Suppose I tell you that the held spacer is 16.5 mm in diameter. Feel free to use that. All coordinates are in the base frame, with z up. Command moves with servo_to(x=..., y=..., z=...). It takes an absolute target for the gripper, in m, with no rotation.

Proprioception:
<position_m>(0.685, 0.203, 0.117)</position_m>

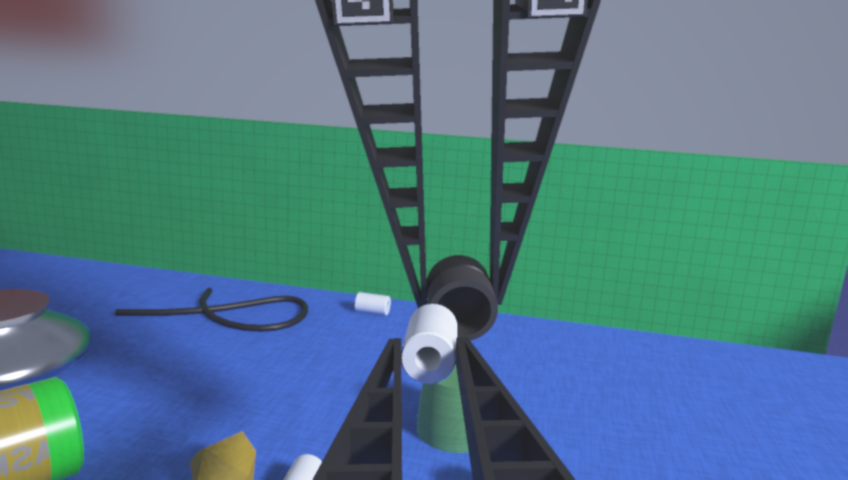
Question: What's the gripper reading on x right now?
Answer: 0.685 m
